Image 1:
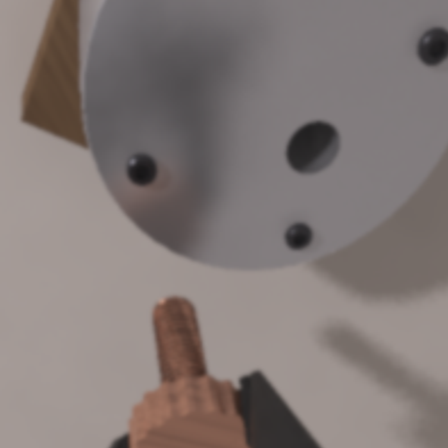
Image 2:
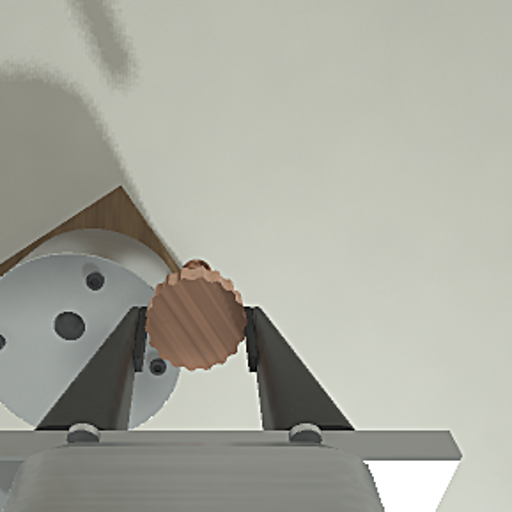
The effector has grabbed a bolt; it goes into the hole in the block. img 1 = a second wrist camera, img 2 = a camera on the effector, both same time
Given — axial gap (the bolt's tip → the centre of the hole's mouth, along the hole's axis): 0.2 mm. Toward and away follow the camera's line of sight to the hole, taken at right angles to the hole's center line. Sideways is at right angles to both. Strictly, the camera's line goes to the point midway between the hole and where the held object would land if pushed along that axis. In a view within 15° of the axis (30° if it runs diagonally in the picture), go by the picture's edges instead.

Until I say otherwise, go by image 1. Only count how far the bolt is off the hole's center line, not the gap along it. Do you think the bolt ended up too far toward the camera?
No
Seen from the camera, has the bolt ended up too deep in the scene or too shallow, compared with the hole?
Too deep
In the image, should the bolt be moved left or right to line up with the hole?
Right
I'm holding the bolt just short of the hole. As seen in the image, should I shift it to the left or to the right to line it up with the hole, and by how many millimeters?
To the right, 36.1 mm
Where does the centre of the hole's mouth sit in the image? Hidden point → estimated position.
(313, 148)
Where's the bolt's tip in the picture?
(173, 312)
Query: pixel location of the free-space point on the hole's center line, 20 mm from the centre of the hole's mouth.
(343, 206)
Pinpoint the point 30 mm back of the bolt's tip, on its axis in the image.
(190, 413)
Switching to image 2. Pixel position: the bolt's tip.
(196, 274)
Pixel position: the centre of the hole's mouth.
(69, 326)
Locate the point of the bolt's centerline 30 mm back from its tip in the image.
(196, 310)
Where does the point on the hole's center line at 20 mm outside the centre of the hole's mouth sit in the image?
(52, 354)
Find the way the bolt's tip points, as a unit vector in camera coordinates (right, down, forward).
[0.00, -0.37, 0.93]
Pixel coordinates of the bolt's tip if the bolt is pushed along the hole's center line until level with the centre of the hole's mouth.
(196, 274)
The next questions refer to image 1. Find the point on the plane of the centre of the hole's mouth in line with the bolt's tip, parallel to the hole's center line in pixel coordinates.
(173, 312)
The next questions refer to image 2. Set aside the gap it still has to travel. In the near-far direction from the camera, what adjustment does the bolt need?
Move it farther from the camera.
